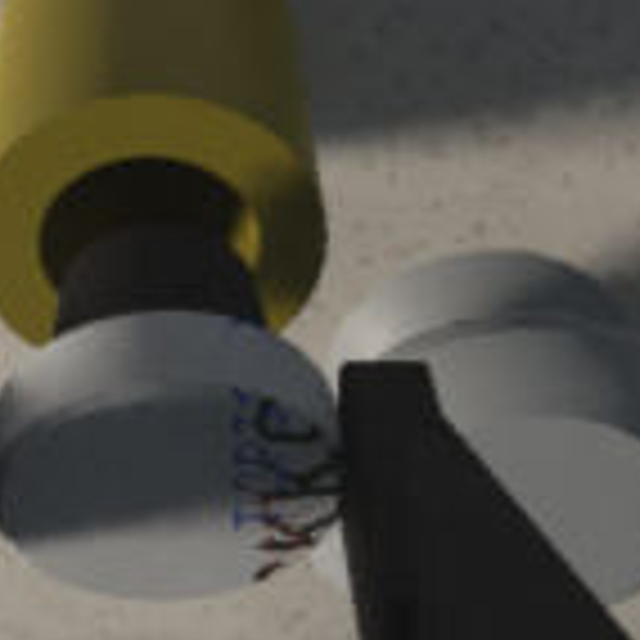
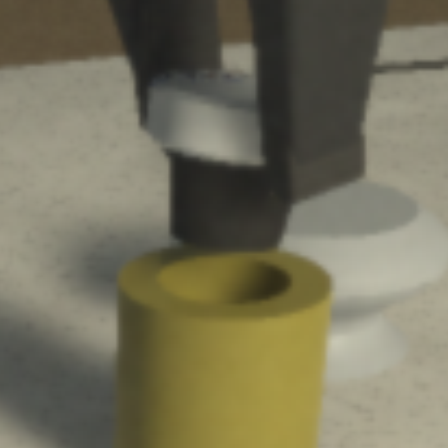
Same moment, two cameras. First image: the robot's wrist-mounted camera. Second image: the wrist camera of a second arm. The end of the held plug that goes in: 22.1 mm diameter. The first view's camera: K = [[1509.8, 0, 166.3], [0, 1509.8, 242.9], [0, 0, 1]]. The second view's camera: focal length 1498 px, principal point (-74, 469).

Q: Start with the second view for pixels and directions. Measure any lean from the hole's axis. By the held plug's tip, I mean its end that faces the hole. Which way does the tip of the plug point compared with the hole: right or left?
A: Left

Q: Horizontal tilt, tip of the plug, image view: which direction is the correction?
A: Right

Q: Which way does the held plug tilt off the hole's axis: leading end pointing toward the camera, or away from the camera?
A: Toward

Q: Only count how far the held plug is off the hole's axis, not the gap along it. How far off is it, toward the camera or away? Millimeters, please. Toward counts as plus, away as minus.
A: -1 mm
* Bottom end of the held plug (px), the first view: (158, 294)
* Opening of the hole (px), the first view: (148, 247)
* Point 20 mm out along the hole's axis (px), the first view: (149, 382)
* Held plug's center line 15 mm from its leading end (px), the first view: (164, 414)
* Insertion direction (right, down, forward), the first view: [-0.01, -0.61, 0.79]
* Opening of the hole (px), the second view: (224, 279)
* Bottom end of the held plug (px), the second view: (224, 236)
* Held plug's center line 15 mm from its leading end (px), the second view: (237, 148)
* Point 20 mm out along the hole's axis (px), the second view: (231, 165)
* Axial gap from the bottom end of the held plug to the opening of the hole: 7 mm
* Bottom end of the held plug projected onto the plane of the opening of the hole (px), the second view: (222, 277)
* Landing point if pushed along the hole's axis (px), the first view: (157, 248)

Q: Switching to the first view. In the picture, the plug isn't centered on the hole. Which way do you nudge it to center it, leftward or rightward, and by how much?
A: Leftward, 1 mm

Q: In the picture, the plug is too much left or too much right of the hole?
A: Too much right
